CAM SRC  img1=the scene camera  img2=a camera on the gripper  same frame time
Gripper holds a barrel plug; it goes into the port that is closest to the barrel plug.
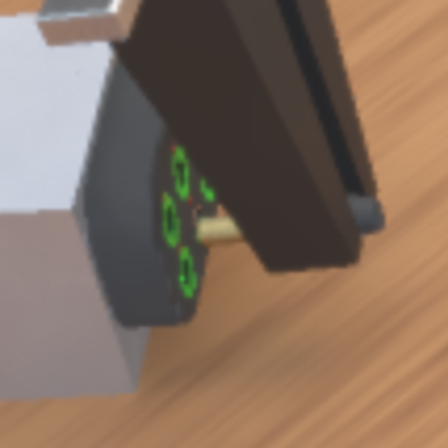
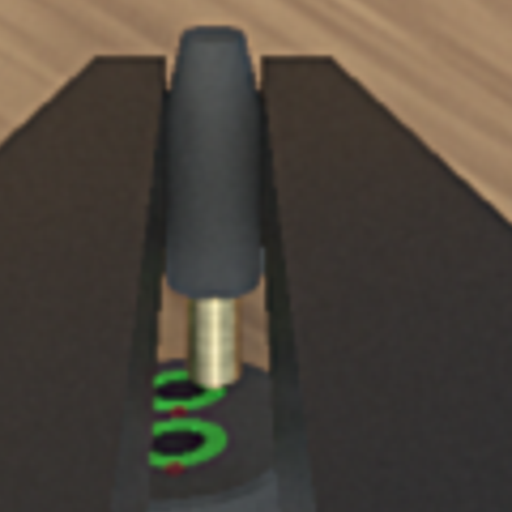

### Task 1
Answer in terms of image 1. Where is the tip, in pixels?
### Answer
(200, 233)

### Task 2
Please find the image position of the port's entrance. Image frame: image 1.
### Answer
(170, 221)

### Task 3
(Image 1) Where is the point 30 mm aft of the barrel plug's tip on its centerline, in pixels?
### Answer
(346, 217)

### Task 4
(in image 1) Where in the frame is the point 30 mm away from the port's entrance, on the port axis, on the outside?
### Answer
(323, 213)

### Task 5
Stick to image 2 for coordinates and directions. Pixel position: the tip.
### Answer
(213, 378)

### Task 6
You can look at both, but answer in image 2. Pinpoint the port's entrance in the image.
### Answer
(176, 442)

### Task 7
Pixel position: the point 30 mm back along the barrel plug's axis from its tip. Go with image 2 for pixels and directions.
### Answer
(213, 98)

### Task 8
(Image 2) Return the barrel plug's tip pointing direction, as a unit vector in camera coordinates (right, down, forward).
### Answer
[0.00, 0.98, 0.19]

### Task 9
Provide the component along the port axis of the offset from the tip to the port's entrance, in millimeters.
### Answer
6.4 mm

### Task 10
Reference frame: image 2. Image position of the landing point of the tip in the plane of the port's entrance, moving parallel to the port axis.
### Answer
(218, 439)

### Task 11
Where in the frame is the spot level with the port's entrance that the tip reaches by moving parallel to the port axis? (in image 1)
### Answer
(167, 234)

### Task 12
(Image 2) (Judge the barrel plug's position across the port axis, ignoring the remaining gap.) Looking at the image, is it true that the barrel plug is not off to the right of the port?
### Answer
No

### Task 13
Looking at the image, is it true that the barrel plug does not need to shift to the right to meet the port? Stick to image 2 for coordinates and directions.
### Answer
Yes

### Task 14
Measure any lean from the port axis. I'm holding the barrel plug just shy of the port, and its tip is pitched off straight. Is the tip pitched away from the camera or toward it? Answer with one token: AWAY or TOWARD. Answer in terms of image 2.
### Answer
AWAY

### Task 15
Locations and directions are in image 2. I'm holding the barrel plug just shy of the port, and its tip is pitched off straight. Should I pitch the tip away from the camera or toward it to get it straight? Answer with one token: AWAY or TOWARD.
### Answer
TOWARD

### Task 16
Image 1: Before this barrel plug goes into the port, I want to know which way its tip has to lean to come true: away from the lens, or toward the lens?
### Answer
Toward the lens

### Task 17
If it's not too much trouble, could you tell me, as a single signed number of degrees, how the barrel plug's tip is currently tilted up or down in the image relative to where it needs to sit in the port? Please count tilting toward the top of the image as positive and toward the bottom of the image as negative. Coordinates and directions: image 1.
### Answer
-2.9°
